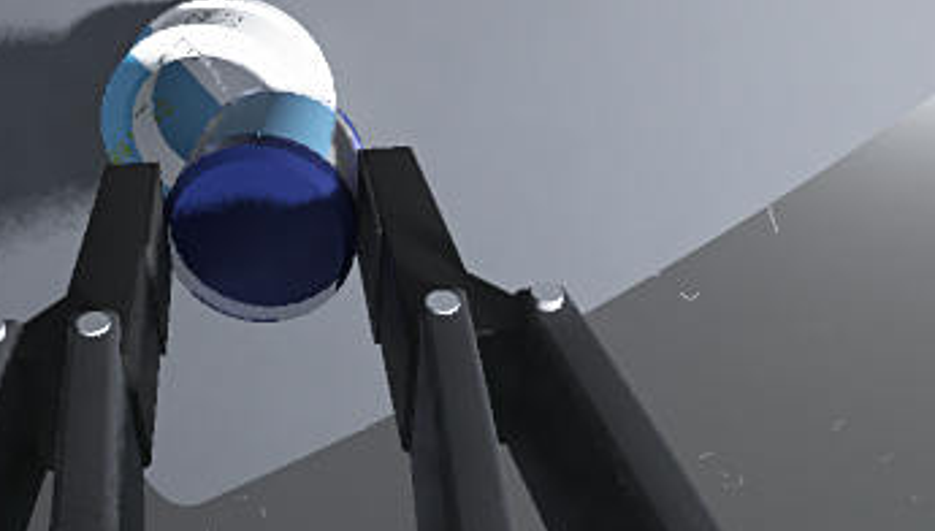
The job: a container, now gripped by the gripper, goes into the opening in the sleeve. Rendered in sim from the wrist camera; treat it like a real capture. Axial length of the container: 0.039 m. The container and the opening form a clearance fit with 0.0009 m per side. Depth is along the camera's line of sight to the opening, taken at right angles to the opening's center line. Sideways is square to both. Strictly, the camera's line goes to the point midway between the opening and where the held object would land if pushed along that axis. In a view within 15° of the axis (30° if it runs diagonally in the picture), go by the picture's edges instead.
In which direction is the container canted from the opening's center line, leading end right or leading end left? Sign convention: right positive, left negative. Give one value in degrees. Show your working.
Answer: Leading end at [282, 161]
30 mm back along its center line: [262, 221]
If it were straight, that would be at [255, 221]
The difference has a component of 6.4 px right
At about 5.41 px/mm, that's 6.4 / 5.41 = 1.2 mm
Its back end leans asin(1.2 / 30) = 2° that way, so its leading end points left
Final answer: -2
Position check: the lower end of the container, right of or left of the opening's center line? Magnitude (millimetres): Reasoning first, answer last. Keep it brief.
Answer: Leading end at [282, 161], opening at [204, 132]
Gap along the axis ≈ 18.3 mm
Pushed straight in, it lands at [296, 131]
Its miss has a component of 78.8 px right
Scale that way ≈ 4.27 px/mm
Offset = 78.8 / 4.27 = 18.5 mm
Final answer: right, 18.5 mm
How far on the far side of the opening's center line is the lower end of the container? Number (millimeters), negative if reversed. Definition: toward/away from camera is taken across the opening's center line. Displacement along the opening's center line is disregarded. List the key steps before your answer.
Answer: Leading end at [282, 161], opening at [204, 132]
Gap along the axis ≈ 18.3 mm
Pushed straight in, it lands at [296, 131]
Its miss has a component of 47.0 px towards the camera
Scale that way ≈ 3.92 px/mm
Offset = 47.0 / 3.92 = 12.0 mm
Final answer: -12.0
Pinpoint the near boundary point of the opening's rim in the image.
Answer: [240, 68]
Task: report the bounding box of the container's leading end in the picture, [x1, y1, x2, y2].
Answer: [211, 91, 355, 226]
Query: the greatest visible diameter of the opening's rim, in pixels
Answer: 156 px
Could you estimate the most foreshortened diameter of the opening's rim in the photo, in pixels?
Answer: 141 px
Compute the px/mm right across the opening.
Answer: 4.2
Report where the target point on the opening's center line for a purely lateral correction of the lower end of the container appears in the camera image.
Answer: [183, 161]
